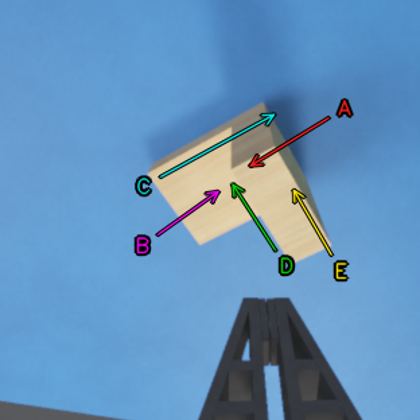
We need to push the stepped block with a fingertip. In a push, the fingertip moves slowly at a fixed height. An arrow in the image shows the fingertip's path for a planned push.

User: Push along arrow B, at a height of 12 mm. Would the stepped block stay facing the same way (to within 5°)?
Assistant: Yes.
